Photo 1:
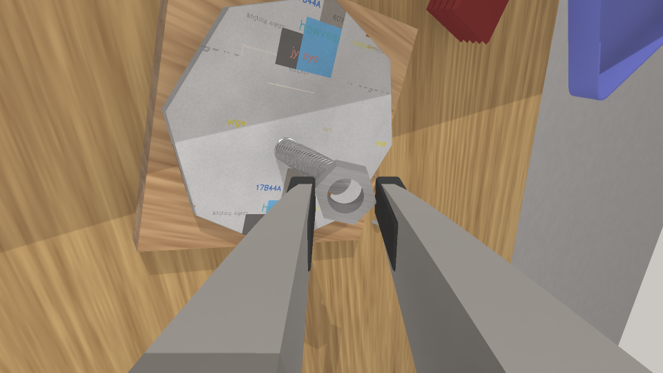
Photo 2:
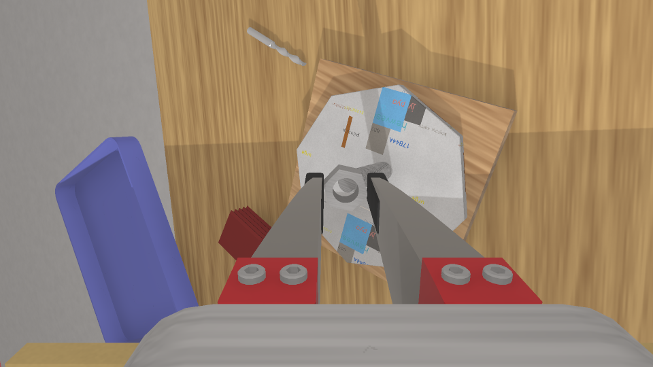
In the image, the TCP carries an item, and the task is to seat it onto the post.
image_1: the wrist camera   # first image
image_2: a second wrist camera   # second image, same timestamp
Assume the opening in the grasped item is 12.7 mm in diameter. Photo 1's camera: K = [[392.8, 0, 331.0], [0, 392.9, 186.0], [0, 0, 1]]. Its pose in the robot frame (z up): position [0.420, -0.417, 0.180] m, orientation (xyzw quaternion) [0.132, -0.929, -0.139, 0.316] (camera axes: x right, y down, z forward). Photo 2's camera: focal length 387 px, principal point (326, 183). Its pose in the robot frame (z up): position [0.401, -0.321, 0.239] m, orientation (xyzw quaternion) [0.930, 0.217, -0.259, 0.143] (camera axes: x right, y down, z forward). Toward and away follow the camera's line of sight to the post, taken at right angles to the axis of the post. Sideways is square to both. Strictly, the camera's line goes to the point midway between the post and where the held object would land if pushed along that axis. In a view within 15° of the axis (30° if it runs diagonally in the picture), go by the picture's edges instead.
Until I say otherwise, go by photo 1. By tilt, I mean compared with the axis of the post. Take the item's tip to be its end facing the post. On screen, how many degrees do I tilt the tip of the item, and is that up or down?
14°, down

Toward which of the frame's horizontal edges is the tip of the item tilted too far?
Toward the top edge

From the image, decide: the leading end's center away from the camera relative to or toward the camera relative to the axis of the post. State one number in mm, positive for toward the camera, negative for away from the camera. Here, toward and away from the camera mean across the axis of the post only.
1.8

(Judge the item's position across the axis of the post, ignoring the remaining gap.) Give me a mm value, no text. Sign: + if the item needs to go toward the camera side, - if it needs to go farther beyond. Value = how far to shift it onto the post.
-1.8

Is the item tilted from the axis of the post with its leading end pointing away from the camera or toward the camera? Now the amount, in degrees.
away, 31°
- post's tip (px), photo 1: (339, 181)
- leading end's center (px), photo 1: (344, 187)
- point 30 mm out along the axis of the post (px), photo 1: (392, 211)
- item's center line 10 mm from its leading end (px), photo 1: (345, 196)
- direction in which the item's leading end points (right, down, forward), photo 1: [-0.01, -0.30, 0.95]
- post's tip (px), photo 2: (347, 181)
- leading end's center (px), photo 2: (344, 184)
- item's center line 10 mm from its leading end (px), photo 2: (345, 190)
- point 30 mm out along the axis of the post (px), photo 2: (314, 191)
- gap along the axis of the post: 6.0 mm
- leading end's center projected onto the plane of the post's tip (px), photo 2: (350, 182)
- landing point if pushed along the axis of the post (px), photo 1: (335, 181)
